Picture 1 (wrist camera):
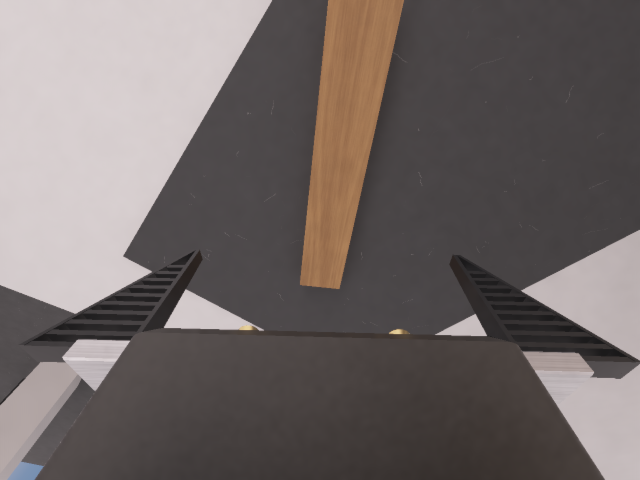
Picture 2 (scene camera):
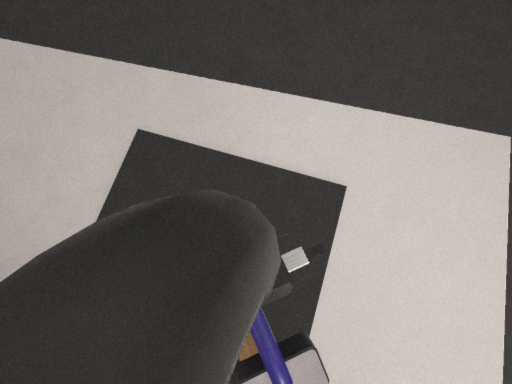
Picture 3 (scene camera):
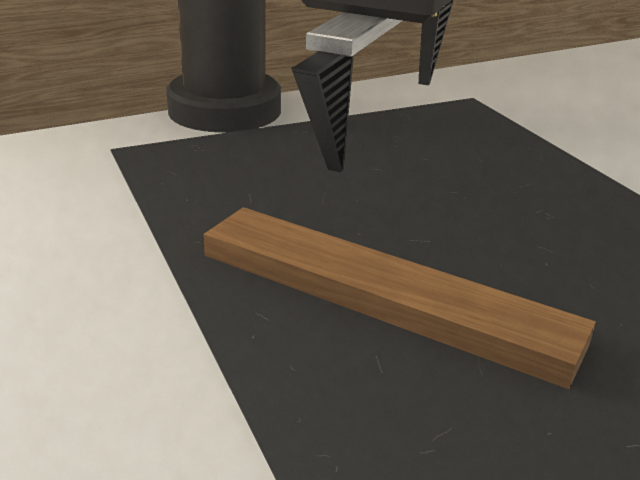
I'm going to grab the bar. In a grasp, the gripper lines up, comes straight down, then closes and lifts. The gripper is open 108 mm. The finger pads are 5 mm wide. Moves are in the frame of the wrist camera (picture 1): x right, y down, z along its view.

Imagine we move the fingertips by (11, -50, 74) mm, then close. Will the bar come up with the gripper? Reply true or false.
true

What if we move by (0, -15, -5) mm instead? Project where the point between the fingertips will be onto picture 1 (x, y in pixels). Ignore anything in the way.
(325, 221)

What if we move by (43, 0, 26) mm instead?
(404, 253)
